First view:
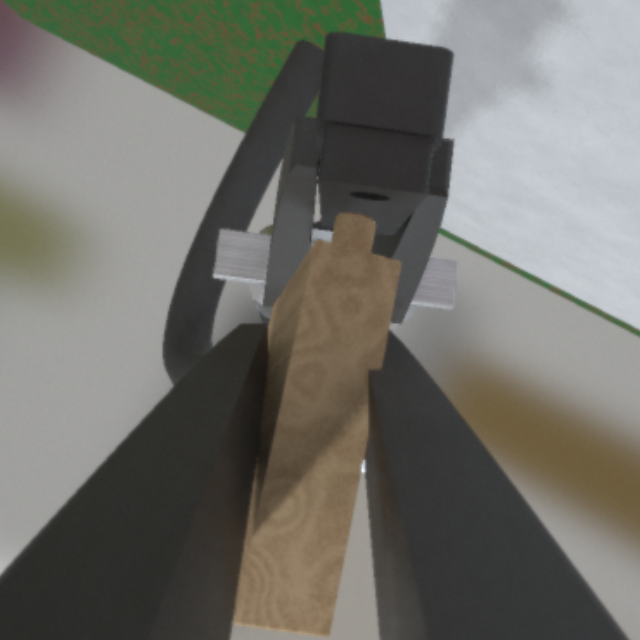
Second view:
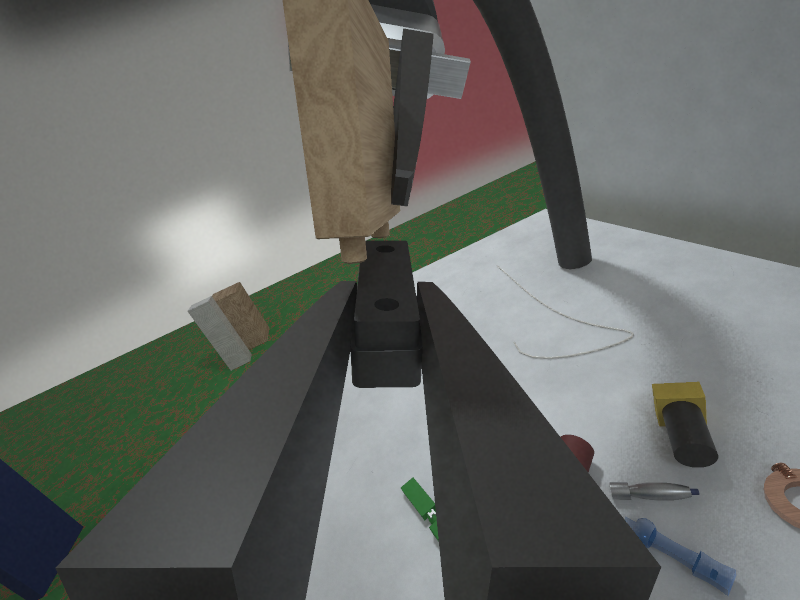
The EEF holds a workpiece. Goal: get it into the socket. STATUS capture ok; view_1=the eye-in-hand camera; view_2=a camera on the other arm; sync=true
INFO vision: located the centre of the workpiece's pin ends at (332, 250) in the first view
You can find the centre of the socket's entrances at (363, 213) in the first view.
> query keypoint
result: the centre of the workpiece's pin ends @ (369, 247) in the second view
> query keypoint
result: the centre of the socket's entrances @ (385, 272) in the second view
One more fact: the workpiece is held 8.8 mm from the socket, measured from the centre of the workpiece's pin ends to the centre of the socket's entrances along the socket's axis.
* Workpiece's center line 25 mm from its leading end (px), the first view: (308, 363)
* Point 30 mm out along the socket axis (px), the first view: (346, 350)
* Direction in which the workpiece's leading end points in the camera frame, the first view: [0.19, -0.97, 0.14]
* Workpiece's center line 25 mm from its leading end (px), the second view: (362, 172)
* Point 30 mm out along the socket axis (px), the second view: (386, 188)
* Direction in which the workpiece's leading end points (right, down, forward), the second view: [0.07, 0.95, 0.31]
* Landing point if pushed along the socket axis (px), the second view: (369, 269)
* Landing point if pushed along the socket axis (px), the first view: (337, 208)

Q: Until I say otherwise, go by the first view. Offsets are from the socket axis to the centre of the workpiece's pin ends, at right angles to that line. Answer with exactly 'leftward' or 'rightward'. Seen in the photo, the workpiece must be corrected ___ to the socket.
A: rightward

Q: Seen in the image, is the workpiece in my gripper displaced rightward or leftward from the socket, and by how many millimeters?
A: Leftward, 6 mm

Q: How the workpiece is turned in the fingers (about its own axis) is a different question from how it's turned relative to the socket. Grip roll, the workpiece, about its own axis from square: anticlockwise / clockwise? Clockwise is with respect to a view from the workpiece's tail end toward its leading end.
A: Clockwise

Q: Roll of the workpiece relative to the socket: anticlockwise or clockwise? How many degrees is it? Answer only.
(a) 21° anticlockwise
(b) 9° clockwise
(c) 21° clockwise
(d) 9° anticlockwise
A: b

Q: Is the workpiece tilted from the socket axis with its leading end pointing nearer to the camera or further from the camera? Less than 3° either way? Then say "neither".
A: Further
